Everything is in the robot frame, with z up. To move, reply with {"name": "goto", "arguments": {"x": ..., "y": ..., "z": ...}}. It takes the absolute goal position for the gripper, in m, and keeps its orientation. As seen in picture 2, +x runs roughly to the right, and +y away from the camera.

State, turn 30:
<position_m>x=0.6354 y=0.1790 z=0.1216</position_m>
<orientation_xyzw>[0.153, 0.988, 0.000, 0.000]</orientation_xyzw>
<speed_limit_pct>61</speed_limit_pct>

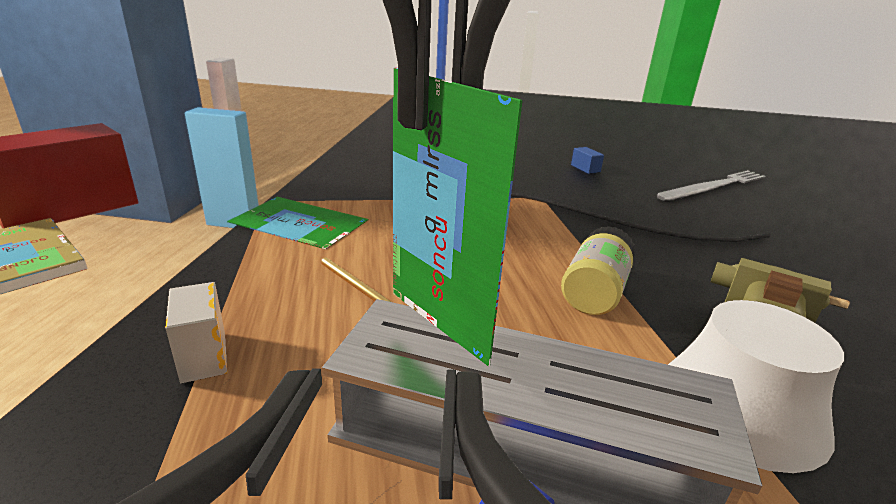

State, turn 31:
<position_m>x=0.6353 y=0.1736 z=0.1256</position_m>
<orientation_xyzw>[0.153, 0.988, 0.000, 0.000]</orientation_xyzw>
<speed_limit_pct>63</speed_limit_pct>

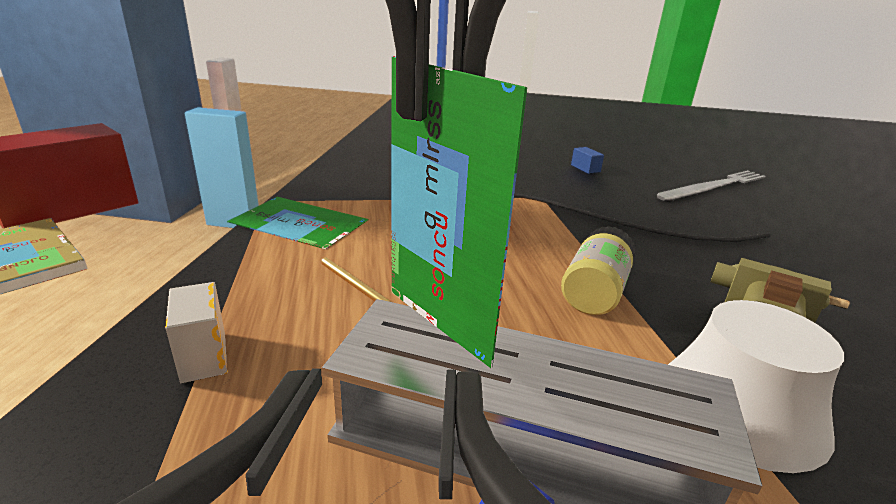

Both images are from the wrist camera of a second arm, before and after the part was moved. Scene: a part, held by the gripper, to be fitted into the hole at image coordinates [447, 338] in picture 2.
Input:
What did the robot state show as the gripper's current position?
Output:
x=0.6353 y=0.1736 z=0.1256
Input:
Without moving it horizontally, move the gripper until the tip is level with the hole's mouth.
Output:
{"name": "goto", "arguments": {"x": 0.6353, "y": 0.1736, "z": 0.1096}}
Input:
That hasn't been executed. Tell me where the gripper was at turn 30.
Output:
x=0.6354 y=0.1790 z=0.1216
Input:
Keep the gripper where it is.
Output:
{"name": "goto", "arguments": {"x": 0.6353, "y": 0.1736, "z": 0.1256}}
